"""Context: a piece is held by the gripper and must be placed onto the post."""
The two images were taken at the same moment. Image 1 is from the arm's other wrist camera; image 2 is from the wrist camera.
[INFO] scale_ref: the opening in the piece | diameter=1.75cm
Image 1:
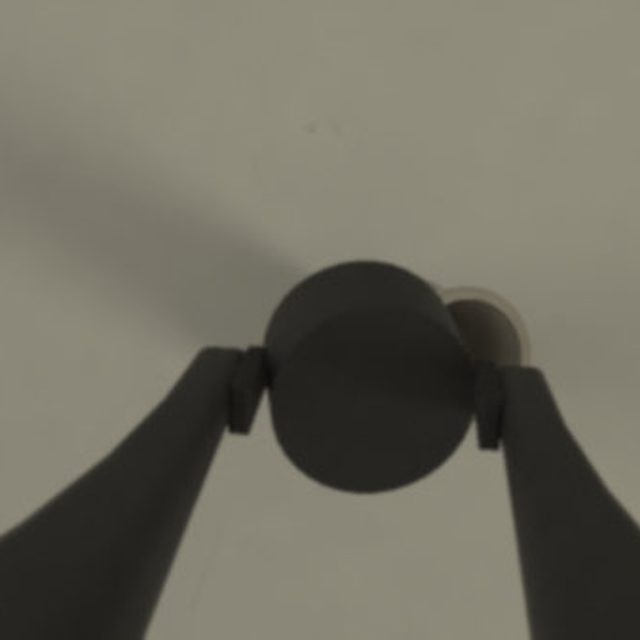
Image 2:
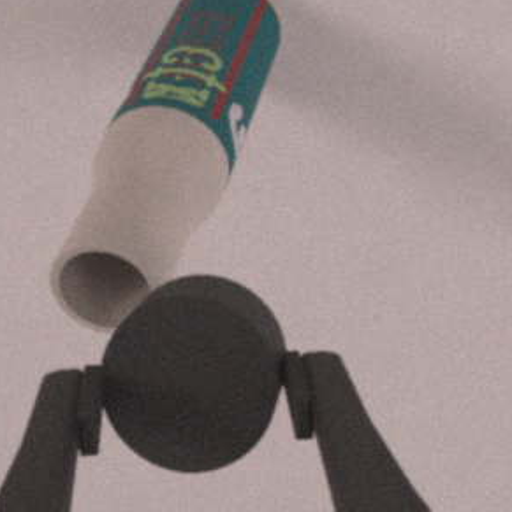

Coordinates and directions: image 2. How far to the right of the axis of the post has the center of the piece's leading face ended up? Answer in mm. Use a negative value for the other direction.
16

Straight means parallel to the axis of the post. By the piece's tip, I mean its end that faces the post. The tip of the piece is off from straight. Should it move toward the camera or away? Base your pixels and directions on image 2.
toward

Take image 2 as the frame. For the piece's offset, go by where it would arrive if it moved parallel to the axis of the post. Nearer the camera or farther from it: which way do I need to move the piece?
Farther from it.

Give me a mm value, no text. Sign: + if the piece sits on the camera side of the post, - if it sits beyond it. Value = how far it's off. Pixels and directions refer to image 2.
6

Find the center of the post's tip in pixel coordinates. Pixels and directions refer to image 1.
[469, 353]

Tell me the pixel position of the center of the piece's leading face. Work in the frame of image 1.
[359, 348]

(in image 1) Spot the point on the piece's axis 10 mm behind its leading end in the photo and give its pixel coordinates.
[371, 389]

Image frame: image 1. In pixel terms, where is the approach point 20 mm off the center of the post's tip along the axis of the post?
[526, 356]

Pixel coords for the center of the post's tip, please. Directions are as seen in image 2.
[104, 290]

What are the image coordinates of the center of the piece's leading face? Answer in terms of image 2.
[204, 356]

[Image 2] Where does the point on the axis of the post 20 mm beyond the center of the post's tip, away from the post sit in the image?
[60, 385]

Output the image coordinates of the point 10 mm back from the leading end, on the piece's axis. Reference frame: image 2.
[191, 378]

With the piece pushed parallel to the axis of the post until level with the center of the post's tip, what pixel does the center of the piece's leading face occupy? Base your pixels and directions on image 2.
[222, 300]

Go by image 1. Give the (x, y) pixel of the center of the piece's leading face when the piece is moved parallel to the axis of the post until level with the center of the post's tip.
[335, 348]
